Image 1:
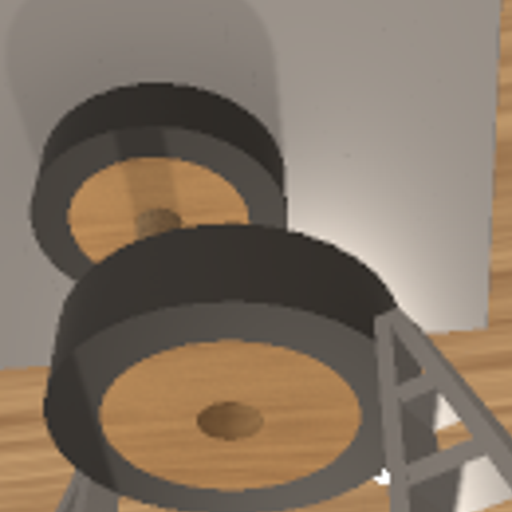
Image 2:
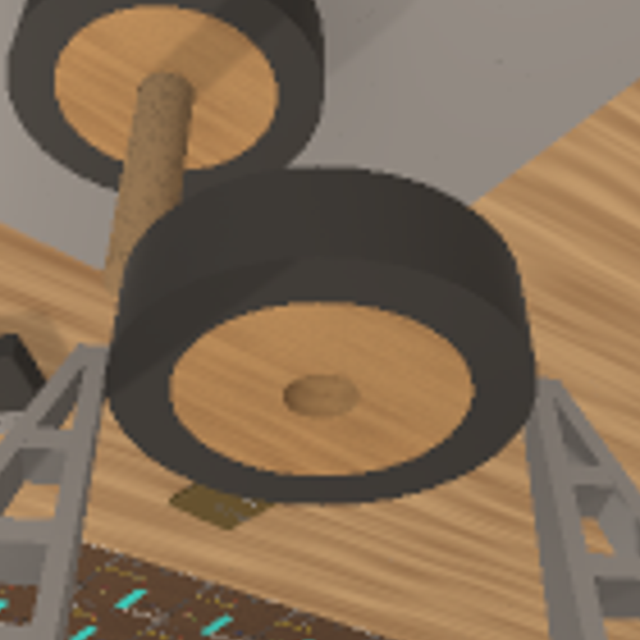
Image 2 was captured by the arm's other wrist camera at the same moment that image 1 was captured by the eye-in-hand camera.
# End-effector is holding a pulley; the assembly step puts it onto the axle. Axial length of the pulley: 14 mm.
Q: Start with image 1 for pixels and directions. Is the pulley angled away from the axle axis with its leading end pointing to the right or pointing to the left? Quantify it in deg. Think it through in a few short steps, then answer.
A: Leading end at [230, 338]
10 mm back along its center line: [230, 396]
If it were straight, that would be at [230, 396]
The difference has a component of 0.0 px to the right
At about 6.92 px/mm, that's 0.0 / 6.92 = 0.0 mm
Its back end leans asin(0.0 / 10) = 0° that way
Answer: 0°
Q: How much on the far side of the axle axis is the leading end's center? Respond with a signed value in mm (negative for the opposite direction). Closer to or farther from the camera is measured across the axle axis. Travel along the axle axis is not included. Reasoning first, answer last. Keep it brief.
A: Image 1: leading end at [230, 338], axle at [145, 387]
Image 2: leading end at [321, 300], axle at [135, 281]
Let g be the gap along the axis, d the offset away from image 1's camera, and s the offset to the right in image 1
s ≈ 13.4 mm
In image 1 it looks -7.9 mm out along the axis: 0.83 g + 0.56 d - 0.03 s = -7.9
In image 2 it looks 24.3 mm across the axis (right is positive): -0.63 d + 0.78 s = 24.3
Solving: g = 5.8 mm, d = -22.0 mm
Answer: -22.0
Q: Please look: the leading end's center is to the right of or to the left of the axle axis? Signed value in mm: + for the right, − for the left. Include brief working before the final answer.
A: Leading end at [230, 338], axle at [145, 387]
Gap along the axis ≈ 5.8 mm
Pushed straight on, it lands at [230, 308]
Its miss has a component of 81.5 px to the right
Scale that way ≈ 6.08 px/mm
Offset = 81.5 / 6.08 = 13.4 mm
Answer: +13.4
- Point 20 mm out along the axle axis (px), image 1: [135, 500]
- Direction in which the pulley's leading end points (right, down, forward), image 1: [0.00, -0.61, 0.79]
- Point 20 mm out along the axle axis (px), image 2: [114, 413]
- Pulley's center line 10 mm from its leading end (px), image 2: [321, 367]
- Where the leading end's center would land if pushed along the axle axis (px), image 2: [321, 264]
